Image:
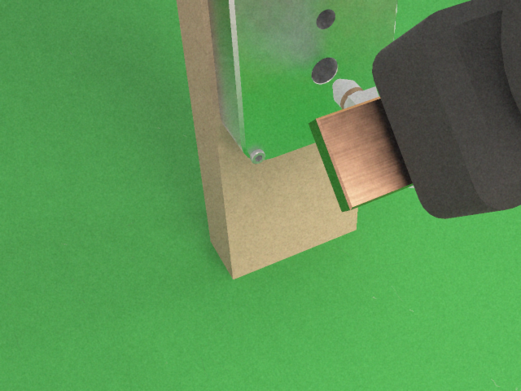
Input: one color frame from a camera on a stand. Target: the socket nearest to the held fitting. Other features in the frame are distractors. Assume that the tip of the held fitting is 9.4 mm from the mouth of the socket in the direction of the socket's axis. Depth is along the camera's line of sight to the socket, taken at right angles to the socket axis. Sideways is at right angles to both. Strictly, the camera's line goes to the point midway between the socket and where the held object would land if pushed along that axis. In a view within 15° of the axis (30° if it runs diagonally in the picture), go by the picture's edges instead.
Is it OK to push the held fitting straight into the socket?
Yes. It's lined up and straight, so push it straight in.
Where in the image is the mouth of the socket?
(324, 70)
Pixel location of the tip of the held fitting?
(338, 84)
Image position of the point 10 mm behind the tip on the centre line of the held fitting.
(352, 99)
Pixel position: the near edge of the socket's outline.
(317, 63)
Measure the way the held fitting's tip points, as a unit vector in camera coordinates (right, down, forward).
[-0.43, -0.62, 0.65]
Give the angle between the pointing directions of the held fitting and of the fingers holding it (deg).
47.7 degrees
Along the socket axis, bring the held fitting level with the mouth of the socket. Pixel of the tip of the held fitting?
(324, 70)
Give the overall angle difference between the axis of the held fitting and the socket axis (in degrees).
0.1 degrees
